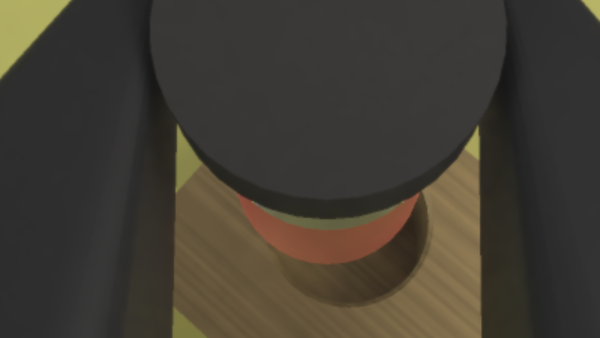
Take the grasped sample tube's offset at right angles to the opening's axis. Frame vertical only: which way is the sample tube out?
Toward the top
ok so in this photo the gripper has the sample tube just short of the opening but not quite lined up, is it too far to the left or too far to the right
too far to the left
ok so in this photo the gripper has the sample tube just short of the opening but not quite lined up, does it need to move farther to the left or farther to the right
farther to the right
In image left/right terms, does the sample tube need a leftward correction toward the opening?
No
